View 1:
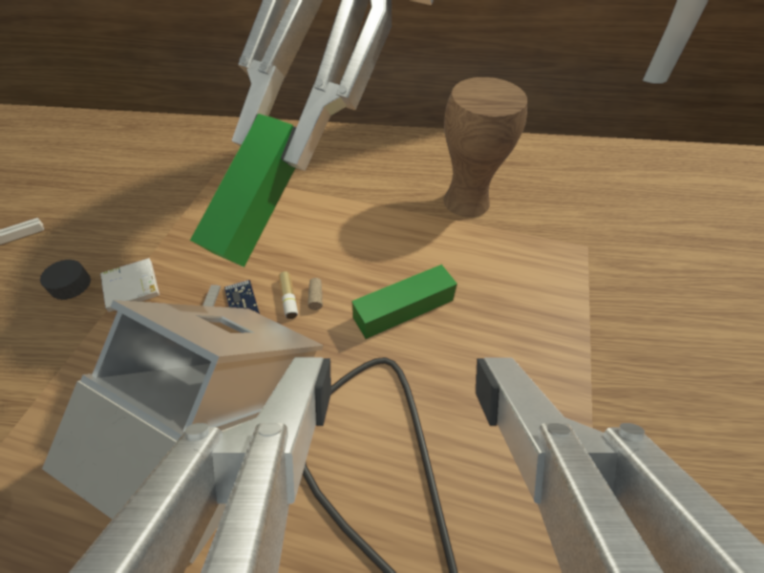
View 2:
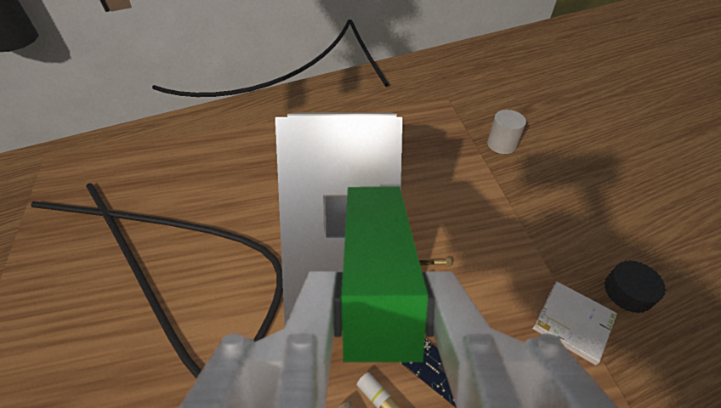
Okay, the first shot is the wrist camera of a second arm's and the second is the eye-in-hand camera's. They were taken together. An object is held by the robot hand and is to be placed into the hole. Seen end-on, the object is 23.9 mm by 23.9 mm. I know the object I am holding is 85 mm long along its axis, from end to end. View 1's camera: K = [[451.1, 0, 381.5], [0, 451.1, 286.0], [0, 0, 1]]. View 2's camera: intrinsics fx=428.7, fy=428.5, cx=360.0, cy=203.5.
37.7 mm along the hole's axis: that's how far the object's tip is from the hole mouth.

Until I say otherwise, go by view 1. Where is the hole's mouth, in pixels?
[226, 324]

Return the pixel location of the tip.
[217, 254]

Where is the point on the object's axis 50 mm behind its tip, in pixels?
[257, 179]

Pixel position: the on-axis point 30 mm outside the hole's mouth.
[244, 278]

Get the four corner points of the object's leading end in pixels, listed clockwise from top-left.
[189, 240], [223, 255], [244, 267], [212, 253]

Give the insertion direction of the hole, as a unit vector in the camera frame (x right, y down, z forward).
[-0.38, 0.92, 0.02]

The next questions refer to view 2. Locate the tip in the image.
[373, 210]

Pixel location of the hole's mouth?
[346, 217]

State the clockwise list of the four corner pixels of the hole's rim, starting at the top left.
[324, 196], [368, 196], [368, 238], [325, 238]

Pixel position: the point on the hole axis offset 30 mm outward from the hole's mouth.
[344, 233]

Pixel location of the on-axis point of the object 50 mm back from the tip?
[378, 266]

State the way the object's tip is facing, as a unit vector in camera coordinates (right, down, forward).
[-0.01, -0.39, 0.92]

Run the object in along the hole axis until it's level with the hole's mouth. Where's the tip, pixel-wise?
[371, 194]

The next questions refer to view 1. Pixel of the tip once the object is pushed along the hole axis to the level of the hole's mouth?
[193, 314]

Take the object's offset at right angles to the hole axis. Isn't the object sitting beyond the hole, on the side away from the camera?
No

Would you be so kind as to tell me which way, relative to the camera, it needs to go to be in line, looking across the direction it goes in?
Away from the camera

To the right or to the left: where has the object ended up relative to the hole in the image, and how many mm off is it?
To the left, 19.1 mm

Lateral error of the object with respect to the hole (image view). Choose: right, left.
Left

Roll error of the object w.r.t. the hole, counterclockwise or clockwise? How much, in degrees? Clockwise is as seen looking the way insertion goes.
0°

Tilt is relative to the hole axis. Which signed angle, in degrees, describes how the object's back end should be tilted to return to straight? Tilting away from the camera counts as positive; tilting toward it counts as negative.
-9°

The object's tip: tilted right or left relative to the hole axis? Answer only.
left

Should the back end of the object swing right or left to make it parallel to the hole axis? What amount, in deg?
left, 5°

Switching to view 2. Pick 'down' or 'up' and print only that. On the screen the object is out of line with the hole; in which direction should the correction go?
down

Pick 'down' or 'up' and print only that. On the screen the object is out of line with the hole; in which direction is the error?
up

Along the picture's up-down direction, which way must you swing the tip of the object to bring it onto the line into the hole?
Downward

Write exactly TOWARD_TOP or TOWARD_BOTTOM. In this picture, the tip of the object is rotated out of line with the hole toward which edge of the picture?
TOWARD_TOP
